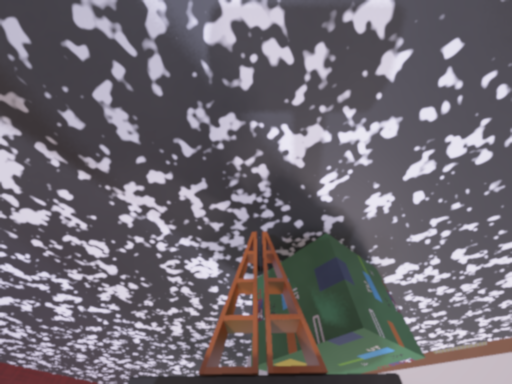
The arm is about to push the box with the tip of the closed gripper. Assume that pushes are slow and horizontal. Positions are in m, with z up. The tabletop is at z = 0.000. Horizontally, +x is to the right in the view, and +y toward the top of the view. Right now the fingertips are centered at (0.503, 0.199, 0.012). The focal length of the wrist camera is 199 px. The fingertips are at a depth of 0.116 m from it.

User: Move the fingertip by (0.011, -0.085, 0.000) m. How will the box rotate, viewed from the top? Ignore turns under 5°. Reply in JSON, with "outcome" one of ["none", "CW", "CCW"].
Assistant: {"outcome": "CCW"}

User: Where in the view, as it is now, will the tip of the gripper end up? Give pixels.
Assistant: (271, 304)

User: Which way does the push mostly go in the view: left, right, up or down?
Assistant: down

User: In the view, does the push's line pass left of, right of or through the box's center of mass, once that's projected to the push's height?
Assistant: Left of it

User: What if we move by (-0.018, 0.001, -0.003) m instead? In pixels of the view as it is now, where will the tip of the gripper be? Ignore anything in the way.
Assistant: (228, 229)
